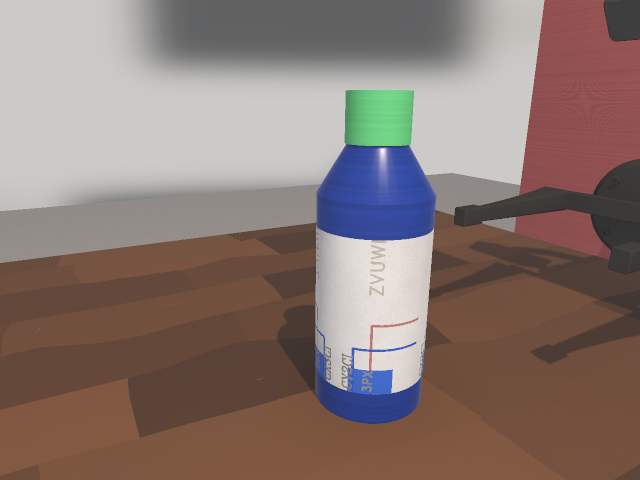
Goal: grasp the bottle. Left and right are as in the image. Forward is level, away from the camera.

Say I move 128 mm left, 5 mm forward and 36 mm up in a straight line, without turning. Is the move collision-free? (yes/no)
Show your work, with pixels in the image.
Path of the gripper's tip: [526, 235] to [281, 163]
Height above the table: 71 mm to 107 mm
After 84 mm, a finger hits the bottle at [433, 196].
Answer: no
